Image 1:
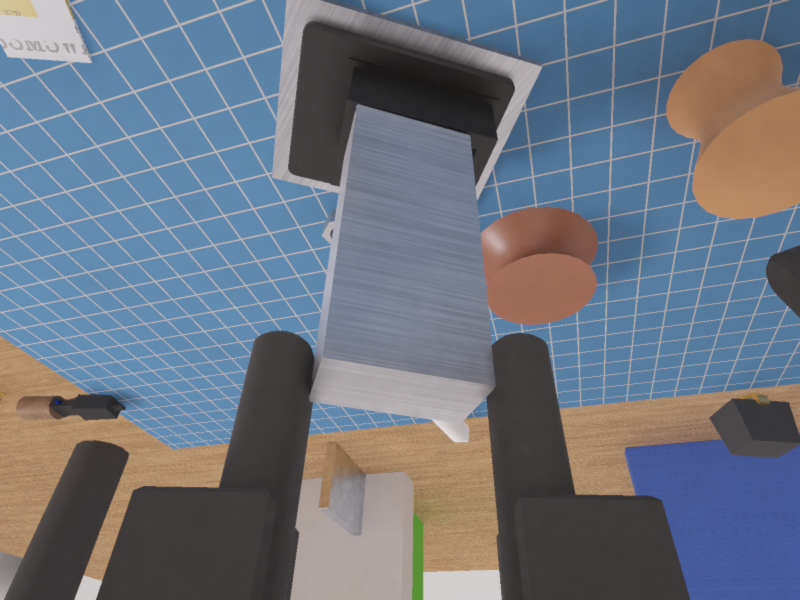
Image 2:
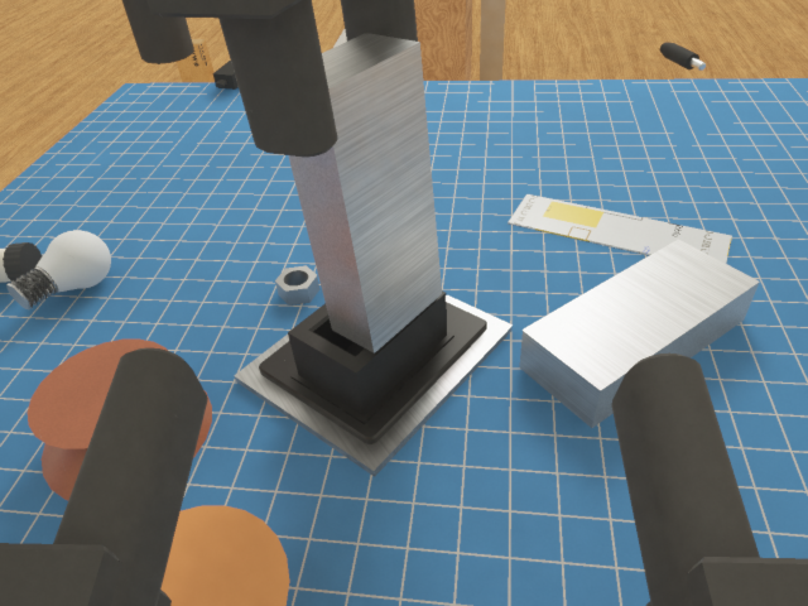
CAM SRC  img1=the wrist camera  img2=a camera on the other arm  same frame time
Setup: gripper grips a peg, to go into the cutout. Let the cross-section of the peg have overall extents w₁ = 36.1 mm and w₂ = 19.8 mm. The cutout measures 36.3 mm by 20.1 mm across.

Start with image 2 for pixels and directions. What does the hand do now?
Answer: Tilt the peg's tail end 3 deg right, pivoting on its tip. Move the peg 0.68 cm left and 0.20 cm to the far side. Then push it straight in.
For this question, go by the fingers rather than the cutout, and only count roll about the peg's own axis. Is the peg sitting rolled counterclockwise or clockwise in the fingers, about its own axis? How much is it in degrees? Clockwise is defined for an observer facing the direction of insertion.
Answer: 17 deg clockwise
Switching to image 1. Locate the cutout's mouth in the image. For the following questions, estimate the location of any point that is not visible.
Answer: (410, 163)
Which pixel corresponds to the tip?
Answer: (405, 146)
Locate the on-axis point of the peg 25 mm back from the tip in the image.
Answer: (404, 198)
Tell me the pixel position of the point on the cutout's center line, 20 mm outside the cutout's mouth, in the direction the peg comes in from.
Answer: (409, 201)
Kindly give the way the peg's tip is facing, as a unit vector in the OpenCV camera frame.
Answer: [0.02, -0.79, 0.61]
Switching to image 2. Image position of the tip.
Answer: (388, 311)
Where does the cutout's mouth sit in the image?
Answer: (368, 311)
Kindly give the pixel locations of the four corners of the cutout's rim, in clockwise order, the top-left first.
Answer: (312, 329), (380, 275), (422, 295), (355, 353)
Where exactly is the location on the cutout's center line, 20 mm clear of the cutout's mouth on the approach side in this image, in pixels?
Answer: (362, 267)
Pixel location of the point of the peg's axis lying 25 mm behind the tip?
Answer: (378, 253)
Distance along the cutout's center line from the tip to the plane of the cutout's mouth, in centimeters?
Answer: 0.10 cm
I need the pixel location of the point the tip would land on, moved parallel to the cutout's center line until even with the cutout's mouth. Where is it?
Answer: (388, 313)
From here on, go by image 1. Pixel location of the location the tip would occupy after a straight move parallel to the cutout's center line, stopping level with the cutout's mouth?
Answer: (405, 144)
